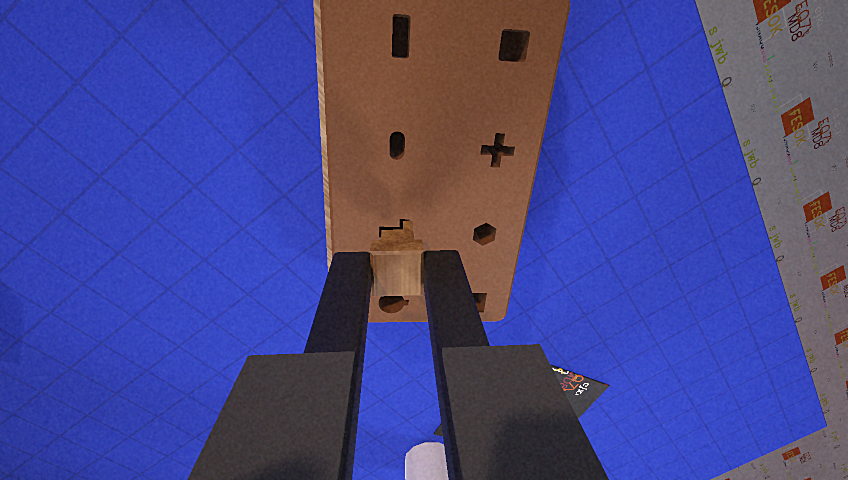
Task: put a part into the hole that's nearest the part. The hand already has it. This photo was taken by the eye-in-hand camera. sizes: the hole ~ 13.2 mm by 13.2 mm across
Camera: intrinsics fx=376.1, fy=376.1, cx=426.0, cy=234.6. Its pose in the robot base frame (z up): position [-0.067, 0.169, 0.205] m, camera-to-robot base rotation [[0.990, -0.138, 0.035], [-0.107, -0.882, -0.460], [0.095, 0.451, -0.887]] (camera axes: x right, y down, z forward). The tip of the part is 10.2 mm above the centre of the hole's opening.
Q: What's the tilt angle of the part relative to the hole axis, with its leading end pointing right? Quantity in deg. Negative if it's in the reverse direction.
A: 1
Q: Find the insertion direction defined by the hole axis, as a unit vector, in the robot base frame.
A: [0.00, 0.00, -1.00]
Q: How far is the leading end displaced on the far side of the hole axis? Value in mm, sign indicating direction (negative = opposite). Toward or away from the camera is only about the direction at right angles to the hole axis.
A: -4
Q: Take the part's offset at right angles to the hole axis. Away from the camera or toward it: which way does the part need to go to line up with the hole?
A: away
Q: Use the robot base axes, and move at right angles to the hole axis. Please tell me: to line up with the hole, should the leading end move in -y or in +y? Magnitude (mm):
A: -y, 4 mm
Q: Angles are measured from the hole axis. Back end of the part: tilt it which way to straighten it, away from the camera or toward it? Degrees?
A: Away from the camera, 2°
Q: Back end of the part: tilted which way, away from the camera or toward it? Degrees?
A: Toward the camera, 2°
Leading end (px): (397, 235)
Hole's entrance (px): (394, 232)
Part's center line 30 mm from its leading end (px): (397, 271)
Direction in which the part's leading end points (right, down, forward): [-0.07, -0.42, 0.90]
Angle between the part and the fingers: 0°
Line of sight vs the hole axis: 26°
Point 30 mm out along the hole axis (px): (395, 267)
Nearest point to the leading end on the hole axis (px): (394, 243)
